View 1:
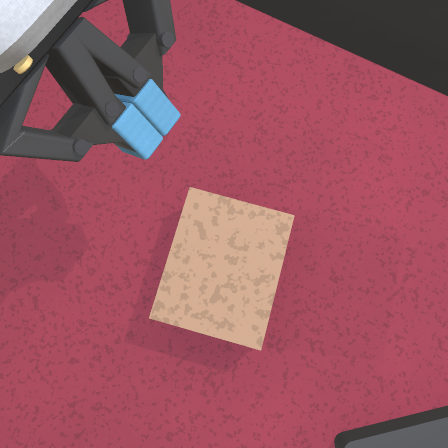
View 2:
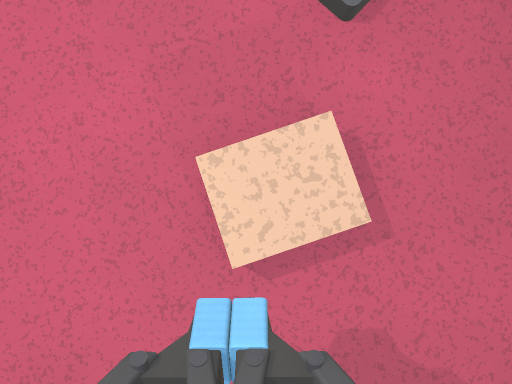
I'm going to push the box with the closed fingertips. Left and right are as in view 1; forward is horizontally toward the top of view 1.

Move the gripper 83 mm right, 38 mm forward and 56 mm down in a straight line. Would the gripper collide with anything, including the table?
No.
